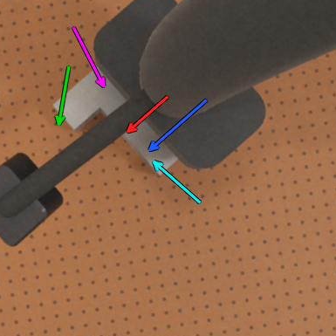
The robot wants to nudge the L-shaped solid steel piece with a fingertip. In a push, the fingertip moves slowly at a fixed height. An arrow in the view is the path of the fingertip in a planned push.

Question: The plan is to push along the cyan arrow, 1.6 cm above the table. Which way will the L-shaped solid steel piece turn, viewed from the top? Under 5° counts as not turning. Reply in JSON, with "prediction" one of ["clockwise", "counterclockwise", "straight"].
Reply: {"prediction": "straight"}
